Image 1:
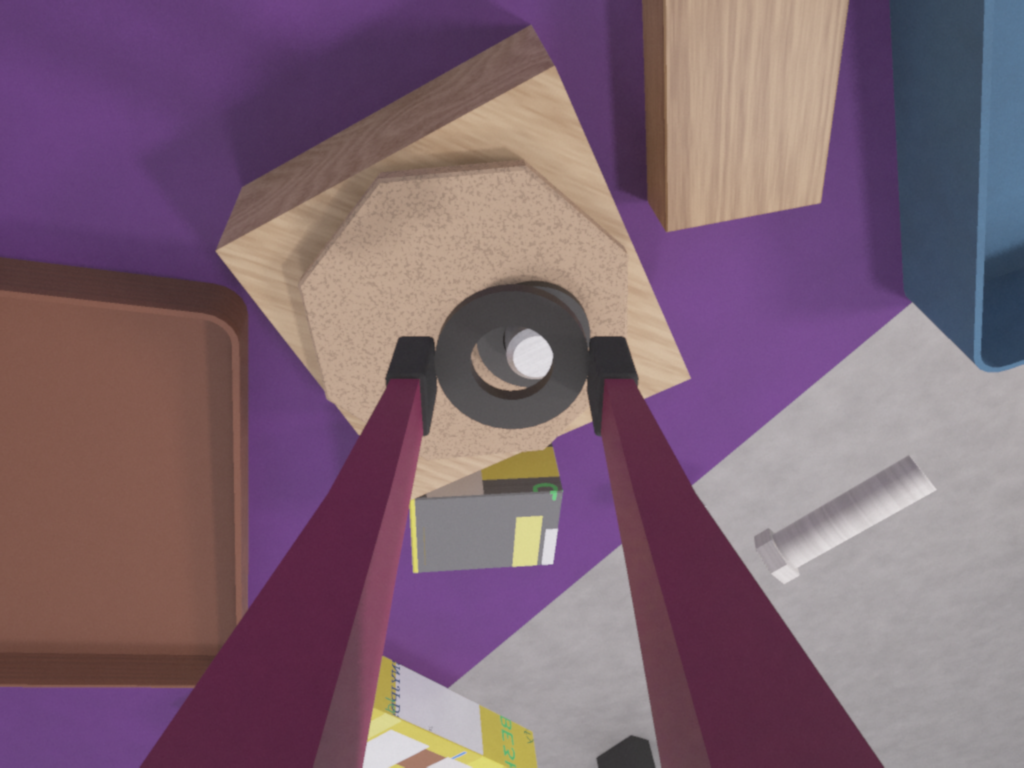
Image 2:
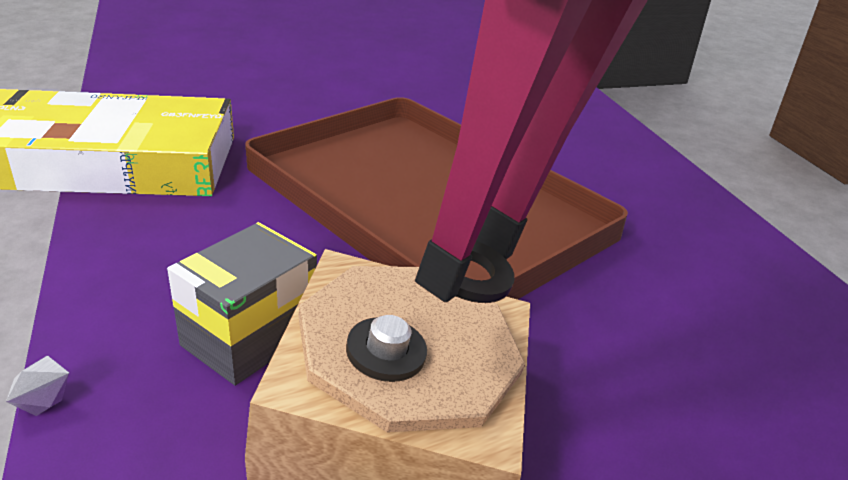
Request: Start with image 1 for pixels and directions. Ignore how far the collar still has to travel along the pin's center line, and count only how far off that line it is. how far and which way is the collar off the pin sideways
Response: 6.1 mm left

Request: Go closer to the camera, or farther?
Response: Farther.

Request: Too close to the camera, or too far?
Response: Too close.

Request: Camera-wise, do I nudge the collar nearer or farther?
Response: farther

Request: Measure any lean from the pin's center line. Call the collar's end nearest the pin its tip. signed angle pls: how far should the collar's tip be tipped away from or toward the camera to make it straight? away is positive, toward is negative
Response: -4°

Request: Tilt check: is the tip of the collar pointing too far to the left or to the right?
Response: right
